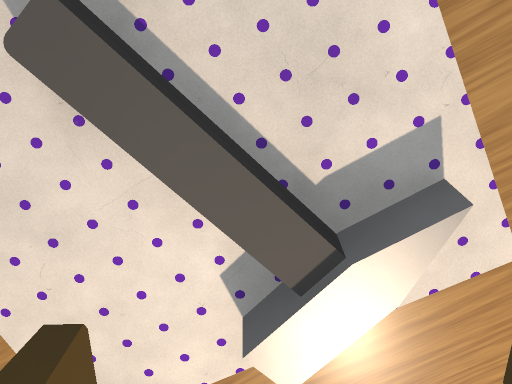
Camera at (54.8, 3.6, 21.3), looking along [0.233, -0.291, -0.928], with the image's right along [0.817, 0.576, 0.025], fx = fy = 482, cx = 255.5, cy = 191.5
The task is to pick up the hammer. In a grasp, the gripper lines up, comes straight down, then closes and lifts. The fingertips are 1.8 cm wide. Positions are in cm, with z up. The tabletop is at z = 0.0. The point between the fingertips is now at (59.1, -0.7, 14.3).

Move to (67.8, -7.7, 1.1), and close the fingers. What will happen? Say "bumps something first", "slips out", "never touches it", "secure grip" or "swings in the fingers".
bumps something first

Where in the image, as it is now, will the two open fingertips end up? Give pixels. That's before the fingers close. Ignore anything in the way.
(251, 346) and (396, 342)
